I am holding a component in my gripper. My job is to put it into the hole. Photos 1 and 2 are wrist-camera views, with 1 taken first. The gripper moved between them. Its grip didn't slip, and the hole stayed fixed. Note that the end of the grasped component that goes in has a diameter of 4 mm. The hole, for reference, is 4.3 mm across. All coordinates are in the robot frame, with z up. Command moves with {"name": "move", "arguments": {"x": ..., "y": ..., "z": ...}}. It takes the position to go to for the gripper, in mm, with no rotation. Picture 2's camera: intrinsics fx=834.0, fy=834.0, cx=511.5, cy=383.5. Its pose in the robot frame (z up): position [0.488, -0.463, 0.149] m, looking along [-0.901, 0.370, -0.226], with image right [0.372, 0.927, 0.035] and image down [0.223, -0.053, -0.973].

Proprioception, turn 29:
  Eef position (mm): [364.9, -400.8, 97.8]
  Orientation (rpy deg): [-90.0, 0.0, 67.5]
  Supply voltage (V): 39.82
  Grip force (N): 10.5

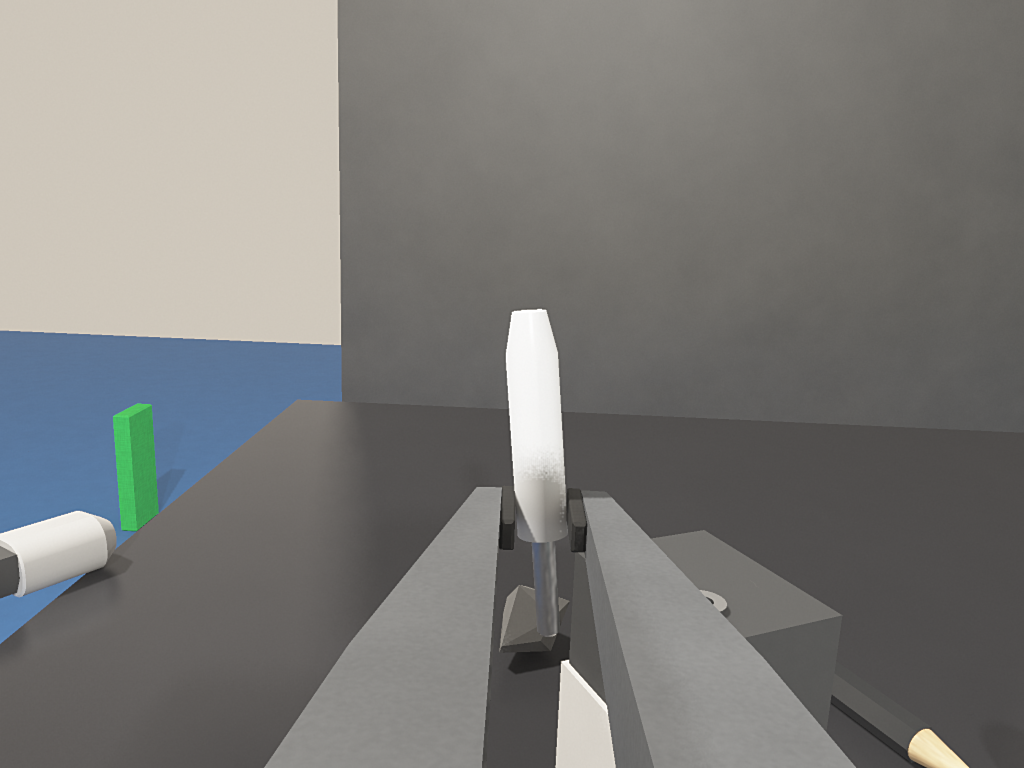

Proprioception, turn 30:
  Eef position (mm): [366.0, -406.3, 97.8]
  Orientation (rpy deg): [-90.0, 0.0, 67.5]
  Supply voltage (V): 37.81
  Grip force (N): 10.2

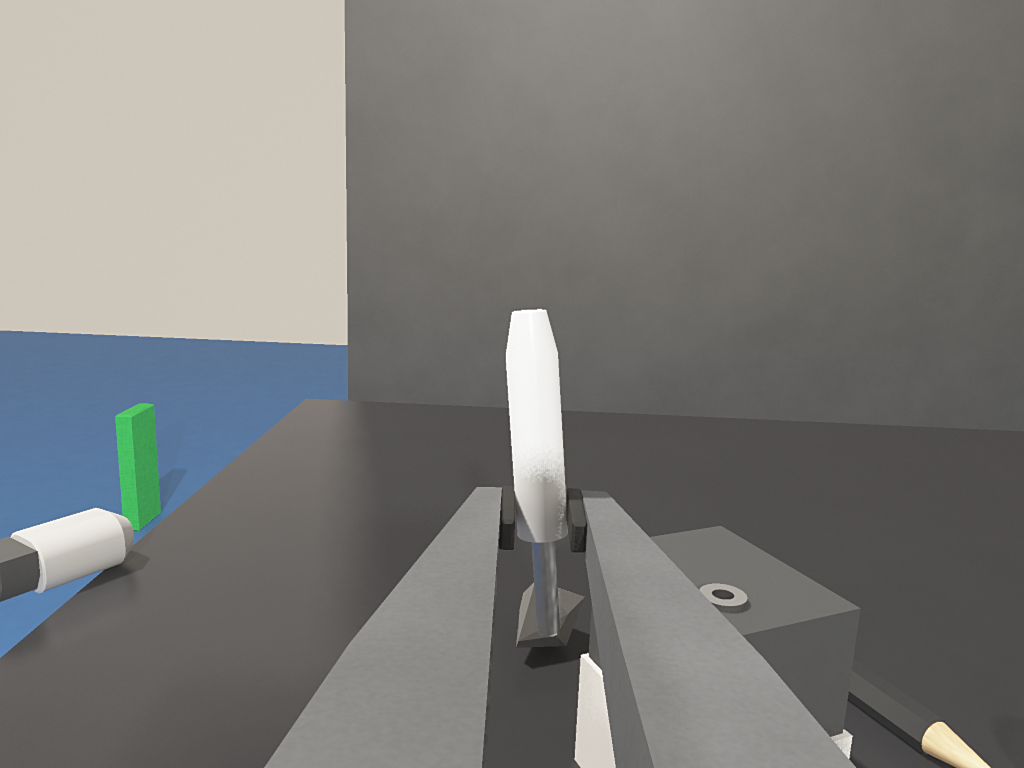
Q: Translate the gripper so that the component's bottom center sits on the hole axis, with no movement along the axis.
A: {"name": "move", "arguments": {"x": 363.0, "y": -367.9, "z": 97.8}}
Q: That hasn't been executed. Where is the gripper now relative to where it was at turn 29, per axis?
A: [1.1, -5.5, 0.0]
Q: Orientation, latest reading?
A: [-90.0, 0.0, 67.5]
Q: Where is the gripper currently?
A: [366.0, -406.3, 97.8]
